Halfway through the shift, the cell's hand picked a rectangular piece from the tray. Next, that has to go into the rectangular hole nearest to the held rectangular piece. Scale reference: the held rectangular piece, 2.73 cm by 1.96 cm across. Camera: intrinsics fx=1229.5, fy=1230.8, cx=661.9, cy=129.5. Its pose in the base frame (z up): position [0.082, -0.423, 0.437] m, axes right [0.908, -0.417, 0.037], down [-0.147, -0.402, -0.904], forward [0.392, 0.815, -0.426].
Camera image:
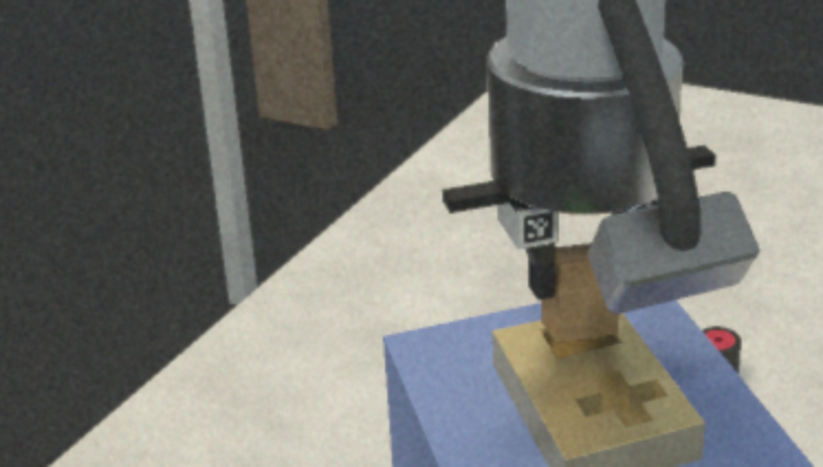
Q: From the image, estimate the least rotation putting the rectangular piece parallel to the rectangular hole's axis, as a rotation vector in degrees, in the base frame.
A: [7, -5, 0]
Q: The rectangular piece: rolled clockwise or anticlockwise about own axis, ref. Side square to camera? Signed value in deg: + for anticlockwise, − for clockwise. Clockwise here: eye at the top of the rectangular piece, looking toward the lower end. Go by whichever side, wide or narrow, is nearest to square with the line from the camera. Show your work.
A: Across its lower end, its midline runs from (551, 334) to (606, 326)
Square to the camera, that would run from (549, 329) to (609, 331)
So it's rolled about 23° anticlockwise
=> 23
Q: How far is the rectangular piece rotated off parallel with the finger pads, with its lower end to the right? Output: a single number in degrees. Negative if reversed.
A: -5
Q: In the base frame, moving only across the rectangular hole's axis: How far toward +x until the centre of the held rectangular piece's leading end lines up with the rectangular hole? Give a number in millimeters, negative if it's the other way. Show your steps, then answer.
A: Move to the right ≈ 0.6 mm, along [0.93, -0.37, 0.00]
Move away from the viewer ≈ 2.1 mm, along [0.37, 0.93, 0.00]
x: 0.6 × 0.93 + 2.1 × 0.37 = 1.3 mm
=> 1.3
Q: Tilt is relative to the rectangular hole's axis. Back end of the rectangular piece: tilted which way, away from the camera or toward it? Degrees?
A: Away from the camera, 8°
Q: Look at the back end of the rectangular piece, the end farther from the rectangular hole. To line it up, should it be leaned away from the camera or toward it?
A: Toward it
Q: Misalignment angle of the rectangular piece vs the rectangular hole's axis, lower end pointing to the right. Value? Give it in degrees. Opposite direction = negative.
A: -2
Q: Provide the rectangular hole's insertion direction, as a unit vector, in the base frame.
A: [0.00, 0.00, -1.00]
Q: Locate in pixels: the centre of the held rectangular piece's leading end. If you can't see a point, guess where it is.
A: (579, 330)
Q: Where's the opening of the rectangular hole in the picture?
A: (580, 336)
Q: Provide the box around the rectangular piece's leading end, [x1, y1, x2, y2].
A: [544, 317, 614, 343]
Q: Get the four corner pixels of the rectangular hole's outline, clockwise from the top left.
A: (541, 330), (602, 317), (619, 342), (558, 356)
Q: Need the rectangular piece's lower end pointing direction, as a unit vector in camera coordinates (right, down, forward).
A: [-0.06, 0.95, 0.29]
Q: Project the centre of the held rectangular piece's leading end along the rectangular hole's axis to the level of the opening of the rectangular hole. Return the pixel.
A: (579, 339)
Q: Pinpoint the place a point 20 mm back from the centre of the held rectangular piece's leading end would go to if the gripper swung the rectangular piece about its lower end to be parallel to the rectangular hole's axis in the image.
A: (579, 290)
